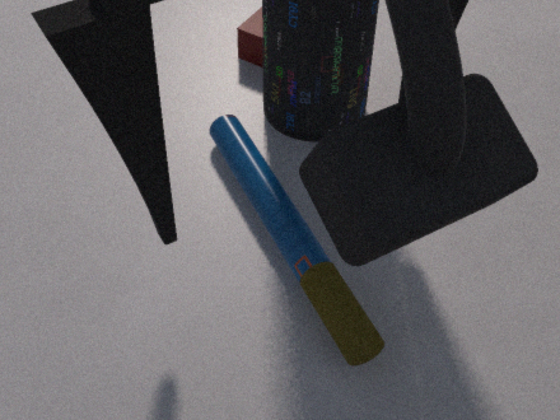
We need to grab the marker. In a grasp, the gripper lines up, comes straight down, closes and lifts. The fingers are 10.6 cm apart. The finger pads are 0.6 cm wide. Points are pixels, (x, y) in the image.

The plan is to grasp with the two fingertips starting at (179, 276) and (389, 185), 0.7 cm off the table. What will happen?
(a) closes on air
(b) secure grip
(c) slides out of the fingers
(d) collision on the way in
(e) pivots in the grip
b
